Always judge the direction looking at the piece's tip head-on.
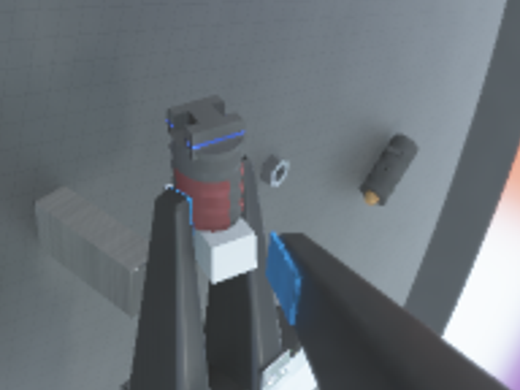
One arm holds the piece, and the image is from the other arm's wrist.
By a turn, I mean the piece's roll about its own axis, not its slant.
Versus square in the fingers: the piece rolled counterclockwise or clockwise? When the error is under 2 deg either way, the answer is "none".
Clockwise
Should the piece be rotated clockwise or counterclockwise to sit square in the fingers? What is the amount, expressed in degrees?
Counterclockwise, 20 deg
